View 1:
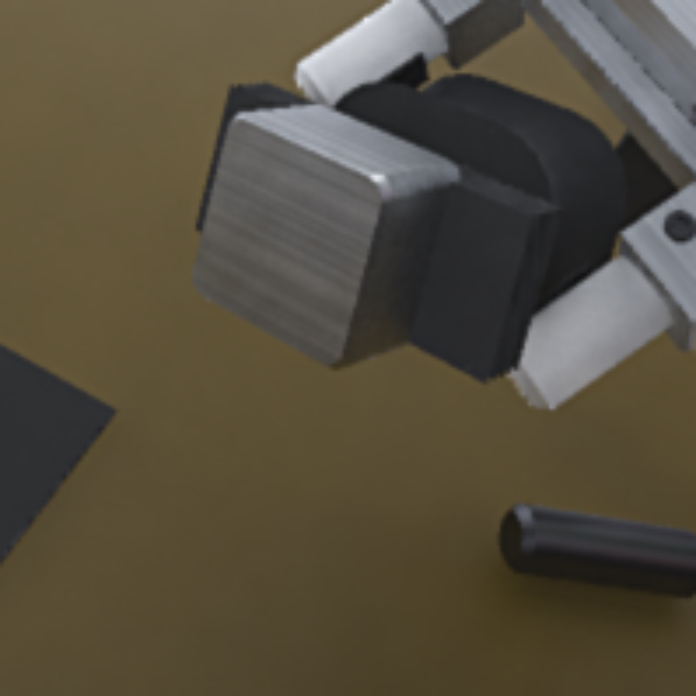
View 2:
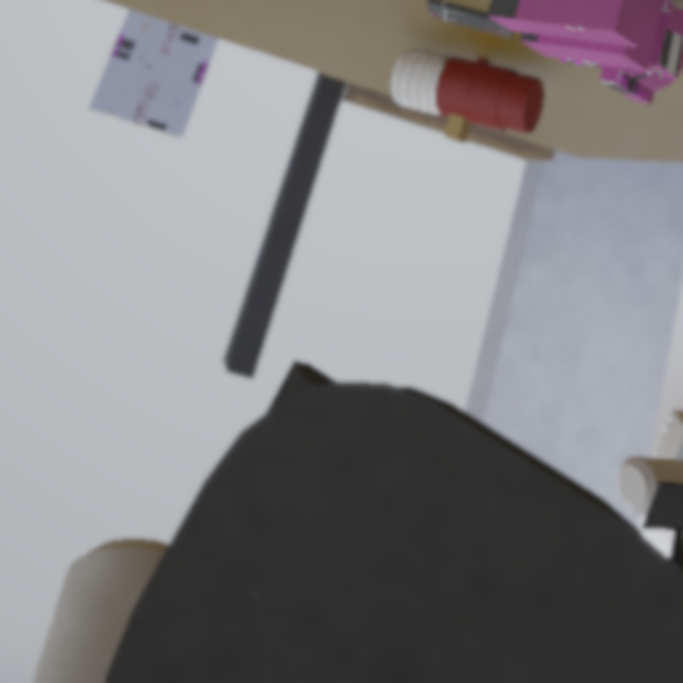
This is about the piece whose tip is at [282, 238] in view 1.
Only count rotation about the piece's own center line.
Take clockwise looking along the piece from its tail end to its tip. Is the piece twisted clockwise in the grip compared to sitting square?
Yes
